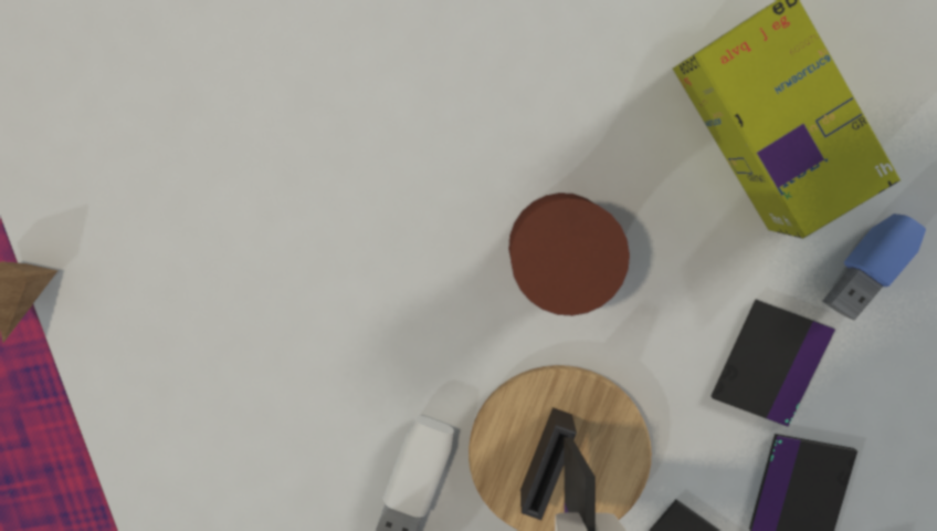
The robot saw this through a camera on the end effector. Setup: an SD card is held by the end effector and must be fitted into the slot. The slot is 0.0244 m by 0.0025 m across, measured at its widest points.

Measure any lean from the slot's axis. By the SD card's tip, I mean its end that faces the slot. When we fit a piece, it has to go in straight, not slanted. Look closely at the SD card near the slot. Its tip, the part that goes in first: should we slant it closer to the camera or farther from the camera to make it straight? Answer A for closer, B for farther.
A

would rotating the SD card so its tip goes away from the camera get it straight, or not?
no

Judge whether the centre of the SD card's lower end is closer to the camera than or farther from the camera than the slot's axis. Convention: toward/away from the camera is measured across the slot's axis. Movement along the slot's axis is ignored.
Closer

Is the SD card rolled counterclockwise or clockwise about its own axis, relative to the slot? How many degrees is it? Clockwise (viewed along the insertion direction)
19 degrees counterclockwise

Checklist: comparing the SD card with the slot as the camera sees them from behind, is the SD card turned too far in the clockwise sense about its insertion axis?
No

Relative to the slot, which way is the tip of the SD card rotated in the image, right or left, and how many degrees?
Left, 5 degrees

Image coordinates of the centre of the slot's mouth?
(548, 474)

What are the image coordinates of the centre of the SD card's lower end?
(568, 482)

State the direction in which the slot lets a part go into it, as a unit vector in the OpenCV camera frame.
[0.06, -0.16, 0.99]

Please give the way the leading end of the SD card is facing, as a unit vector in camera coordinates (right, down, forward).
[0.00, 0.00, 1.00]

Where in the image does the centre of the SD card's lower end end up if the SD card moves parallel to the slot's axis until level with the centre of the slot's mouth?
(565, 468)

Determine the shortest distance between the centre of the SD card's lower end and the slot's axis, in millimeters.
5
